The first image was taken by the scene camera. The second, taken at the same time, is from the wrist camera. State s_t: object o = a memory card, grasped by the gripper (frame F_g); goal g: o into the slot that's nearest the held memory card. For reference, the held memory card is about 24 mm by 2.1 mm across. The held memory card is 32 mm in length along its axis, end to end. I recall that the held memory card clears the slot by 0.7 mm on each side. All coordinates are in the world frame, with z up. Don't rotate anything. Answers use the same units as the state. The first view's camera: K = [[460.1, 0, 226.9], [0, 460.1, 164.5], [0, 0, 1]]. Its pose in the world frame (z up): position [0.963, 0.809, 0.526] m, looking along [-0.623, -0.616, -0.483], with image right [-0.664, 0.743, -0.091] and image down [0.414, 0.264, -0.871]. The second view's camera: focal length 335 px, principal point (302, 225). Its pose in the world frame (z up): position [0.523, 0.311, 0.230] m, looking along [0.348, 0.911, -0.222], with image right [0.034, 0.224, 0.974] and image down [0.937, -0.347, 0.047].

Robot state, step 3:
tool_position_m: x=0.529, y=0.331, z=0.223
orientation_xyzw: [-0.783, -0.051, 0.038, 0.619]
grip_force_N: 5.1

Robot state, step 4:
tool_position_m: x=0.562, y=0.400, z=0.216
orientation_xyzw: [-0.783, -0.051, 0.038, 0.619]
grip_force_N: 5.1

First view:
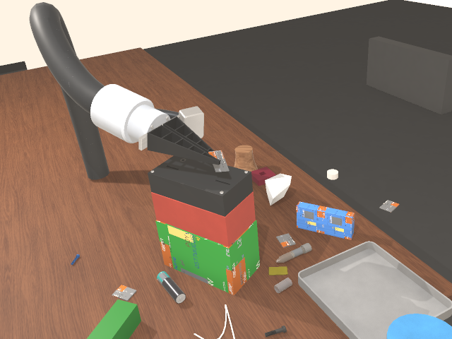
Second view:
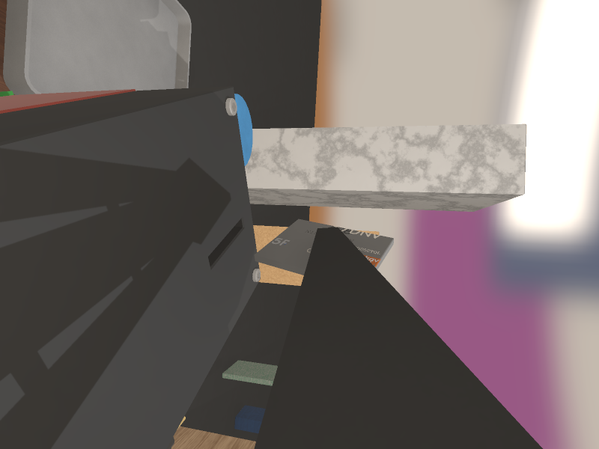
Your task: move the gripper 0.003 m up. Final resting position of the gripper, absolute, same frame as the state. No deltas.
x=0.562, y=0.400, z=0.219
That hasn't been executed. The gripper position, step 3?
x=0.529, y=0.331, z=0.223
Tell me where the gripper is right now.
x=0.562, y=0.400, z=0.216
